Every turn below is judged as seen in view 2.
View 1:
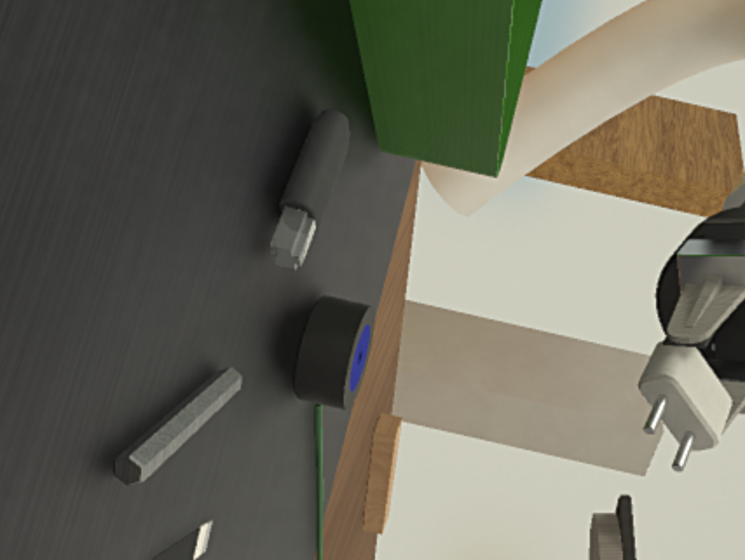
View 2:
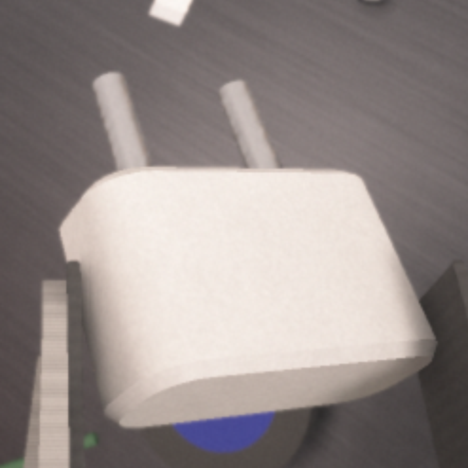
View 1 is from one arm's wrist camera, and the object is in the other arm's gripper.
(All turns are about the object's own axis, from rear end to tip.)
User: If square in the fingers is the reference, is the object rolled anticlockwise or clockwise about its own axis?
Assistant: Clockwise
